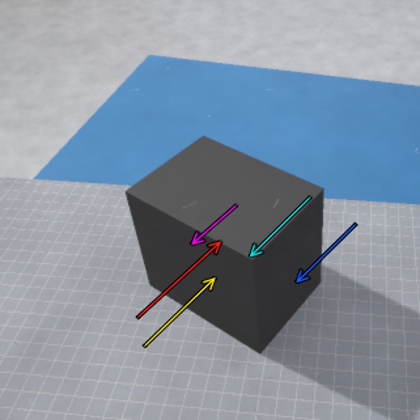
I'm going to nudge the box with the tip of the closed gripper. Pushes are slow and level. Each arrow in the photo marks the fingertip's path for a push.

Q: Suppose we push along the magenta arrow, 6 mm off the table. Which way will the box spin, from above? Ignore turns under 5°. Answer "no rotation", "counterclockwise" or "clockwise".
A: counterclockwise
